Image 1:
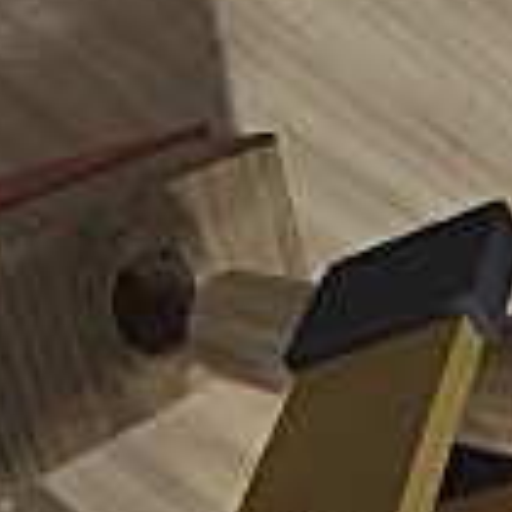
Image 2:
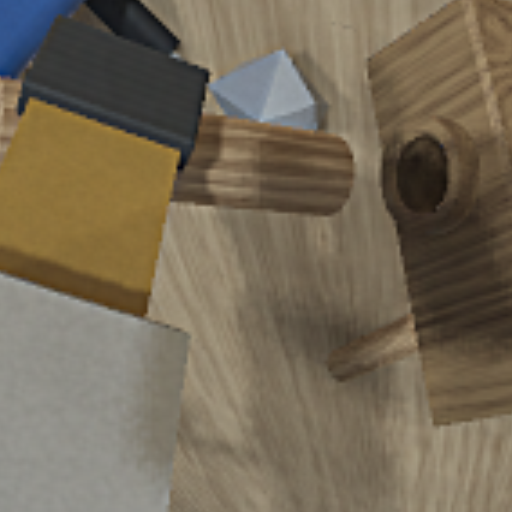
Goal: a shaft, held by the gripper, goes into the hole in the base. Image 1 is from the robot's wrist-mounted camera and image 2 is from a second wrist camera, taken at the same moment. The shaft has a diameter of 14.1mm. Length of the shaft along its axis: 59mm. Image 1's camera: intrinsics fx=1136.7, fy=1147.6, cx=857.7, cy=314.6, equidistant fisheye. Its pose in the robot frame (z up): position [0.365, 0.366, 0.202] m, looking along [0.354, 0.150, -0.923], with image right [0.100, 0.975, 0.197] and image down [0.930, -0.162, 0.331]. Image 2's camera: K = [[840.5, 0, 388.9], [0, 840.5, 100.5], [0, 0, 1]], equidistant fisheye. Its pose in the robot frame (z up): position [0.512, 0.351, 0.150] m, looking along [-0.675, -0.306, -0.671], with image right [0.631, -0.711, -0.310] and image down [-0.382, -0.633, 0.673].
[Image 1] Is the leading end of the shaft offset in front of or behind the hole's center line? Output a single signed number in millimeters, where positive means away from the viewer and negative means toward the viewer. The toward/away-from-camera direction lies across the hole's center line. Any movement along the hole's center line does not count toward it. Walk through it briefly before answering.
Image 1: tip at (231, 324), hole at (158, 301)
Image 2: tip at (327, 175), hole at (417, 174)
Let g be the gap along the axis, d the offset away from image 1's camera, and s the offset downward in image 1
s ≈ 1.9 mm
In image 1 it looks 10.1 mm out along the axis: 0.49 g + 0.87 d - 0.01 s = 10.1
In image 2 it looks 15.4 mm out along the axis: 0.74 g - 0.06 d - 0.67 s = 15.4
Solving: g = 22.4 mm, d = -1.0 mm
So: -1.0

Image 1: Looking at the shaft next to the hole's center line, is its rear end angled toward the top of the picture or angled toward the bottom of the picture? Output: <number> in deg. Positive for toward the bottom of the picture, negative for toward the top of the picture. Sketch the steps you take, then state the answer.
Tip at (231, 324)
30 mm back along its center line: (383, 357)
If it were straight, that would be at (375, 342)
The difference has a component of 14.5 px toward the bottom of the picture
At about 9.11 px/mm, that's 14.5 / 9.11 = 1.6 mm
Its rear end leans asin(1.6 / 30) = 3° that way, so its tip points toward the top of the picture
So: 3

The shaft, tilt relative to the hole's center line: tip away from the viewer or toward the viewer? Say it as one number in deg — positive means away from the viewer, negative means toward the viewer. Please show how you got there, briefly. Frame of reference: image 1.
If it were straight, the shaft would be seen about 33° from end-on
It's seen about 36° from end-on
Its rear end leans 36 - 33 = 3° away from the viewer, so its tip points toward the viewer
So: -3

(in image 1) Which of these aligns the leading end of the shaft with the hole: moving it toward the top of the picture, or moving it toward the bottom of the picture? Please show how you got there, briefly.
Tip at (231, 324), hole at (158, 301)
Gap along the axis ≈ 22.4 mm
Pushed straight in, it lands at (151, 314)
Its miss has a component of 13.7 px toward the bottom of the picture
Scale that way ≈ 7.08 px/mm
Offset = 13.7 / 7.08 = 1.9 mm
So: up

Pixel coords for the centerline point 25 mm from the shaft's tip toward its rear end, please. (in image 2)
(202, 158)

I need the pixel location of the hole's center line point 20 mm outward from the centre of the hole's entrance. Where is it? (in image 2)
(332, 168)

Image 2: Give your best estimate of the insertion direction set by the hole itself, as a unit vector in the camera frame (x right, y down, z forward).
[0.76, 0.11, 0.64]

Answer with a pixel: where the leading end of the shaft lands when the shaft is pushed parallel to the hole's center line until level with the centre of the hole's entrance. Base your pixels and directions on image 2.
(424, 181)
